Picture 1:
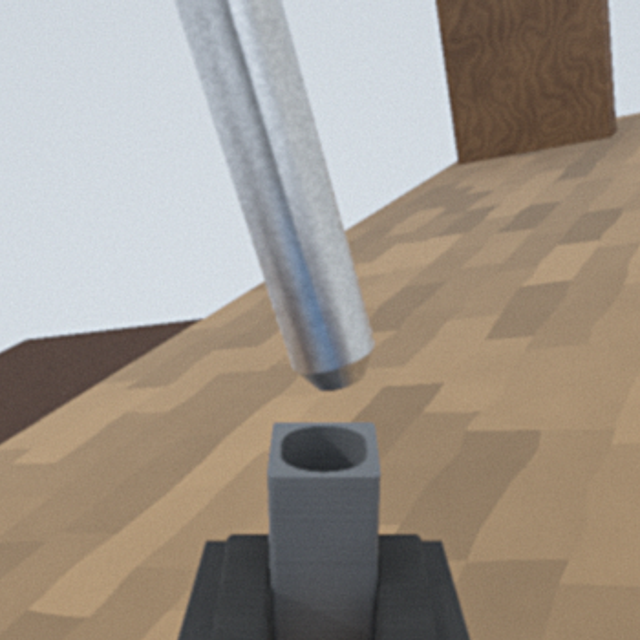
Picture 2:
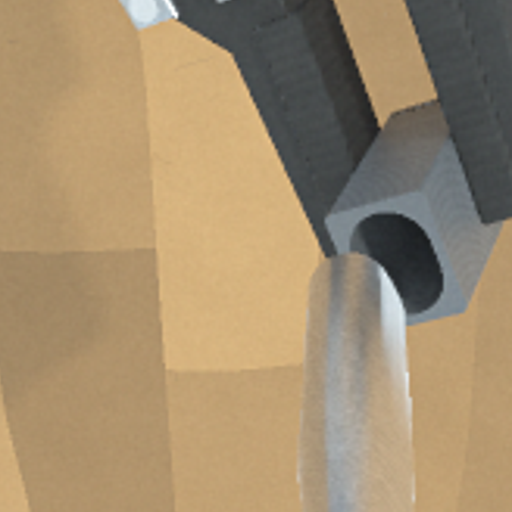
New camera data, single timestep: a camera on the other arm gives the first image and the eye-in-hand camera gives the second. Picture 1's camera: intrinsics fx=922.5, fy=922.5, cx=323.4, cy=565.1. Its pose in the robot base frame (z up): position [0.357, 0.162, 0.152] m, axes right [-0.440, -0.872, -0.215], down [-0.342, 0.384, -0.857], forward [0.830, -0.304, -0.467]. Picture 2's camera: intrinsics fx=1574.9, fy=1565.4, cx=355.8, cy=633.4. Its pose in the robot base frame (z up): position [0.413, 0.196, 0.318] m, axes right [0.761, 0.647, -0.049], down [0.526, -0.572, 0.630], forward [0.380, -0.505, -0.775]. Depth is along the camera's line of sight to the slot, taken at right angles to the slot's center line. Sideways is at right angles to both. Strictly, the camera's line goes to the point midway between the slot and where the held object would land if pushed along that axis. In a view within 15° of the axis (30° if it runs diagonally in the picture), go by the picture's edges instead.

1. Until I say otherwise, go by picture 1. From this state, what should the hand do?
Swing the held fork handle's tail end 16.4 deg right, pivoting on its leading end. Roll it 4.7 deg clockwise, as seen from its tail end. Shift the held fork handle 0.0023 m left and 0.0022 m farther from the camera. Then slide it straight in.
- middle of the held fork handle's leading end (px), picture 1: x=340, y=377
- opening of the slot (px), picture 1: x=323, y=447
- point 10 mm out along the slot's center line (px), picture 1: x=323, y=383
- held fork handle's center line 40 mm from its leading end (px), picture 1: x=247, y=66
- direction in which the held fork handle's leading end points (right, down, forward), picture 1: [0.28, 0.82, 0.49]
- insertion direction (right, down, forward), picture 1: [0.00, 0.86, 0.52]
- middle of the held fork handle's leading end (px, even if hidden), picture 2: x=356, y=293
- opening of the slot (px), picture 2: x=396, y=264
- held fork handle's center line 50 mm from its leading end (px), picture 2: x=356, y=465
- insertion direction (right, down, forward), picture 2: [0.26, -0.64, 0.72]
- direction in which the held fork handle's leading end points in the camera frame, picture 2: [0.00, -0.58, 0.82]
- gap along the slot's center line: 0.0116 m
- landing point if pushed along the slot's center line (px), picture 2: x=377, y=255
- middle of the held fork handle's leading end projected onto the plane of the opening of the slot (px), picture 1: x=339, y=454
